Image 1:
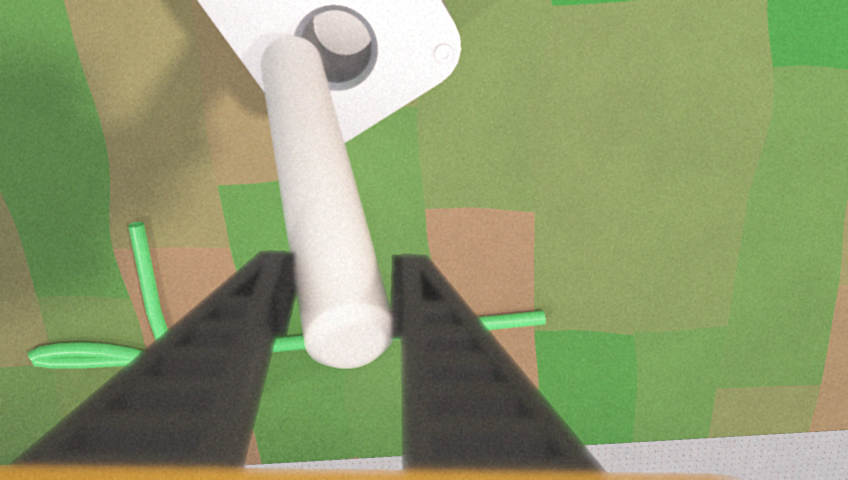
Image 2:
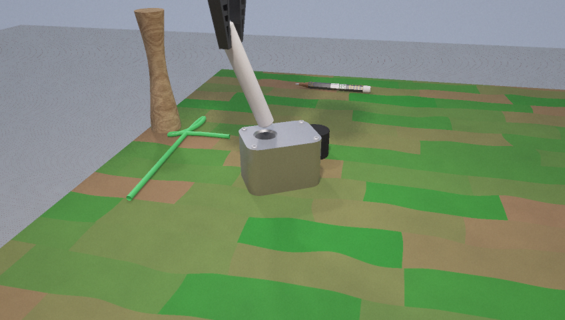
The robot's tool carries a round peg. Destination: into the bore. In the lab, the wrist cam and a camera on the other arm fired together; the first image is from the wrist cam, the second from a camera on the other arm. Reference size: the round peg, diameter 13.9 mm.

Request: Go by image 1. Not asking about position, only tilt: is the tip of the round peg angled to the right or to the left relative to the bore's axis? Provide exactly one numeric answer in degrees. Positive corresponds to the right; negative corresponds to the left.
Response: -11.2
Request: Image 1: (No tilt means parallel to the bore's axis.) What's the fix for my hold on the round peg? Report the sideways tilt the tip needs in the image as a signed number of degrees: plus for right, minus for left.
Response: 11.2°
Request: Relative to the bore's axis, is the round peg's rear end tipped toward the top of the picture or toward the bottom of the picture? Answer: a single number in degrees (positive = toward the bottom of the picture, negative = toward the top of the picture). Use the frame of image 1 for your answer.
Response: 16.9
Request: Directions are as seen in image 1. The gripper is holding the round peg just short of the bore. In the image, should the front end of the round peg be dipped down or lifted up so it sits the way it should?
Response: down
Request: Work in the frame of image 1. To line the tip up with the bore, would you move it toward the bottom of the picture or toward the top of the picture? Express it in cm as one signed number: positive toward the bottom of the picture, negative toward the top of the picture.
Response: -0.18
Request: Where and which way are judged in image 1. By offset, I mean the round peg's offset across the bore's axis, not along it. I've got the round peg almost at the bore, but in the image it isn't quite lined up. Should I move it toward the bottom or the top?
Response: top
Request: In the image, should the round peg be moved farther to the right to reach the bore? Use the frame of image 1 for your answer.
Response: Yes
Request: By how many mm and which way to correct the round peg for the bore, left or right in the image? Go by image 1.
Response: 10.2 mm right
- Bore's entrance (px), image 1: [335, 48]
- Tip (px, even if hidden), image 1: [290, 60]
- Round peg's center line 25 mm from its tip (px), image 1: [302, 117]
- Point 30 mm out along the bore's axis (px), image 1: [325, 76]
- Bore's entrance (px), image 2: [265, 134]
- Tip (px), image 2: [266, 124]
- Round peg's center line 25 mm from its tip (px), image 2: [255, 99]
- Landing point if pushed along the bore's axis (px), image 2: [266, 129]
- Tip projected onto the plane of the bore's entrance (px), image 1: [292, 56]
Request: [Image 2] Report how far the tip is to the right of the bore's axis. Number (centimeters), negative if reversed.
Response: 0.14
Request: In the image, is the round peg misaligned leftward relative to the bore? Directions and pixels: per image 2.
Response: No
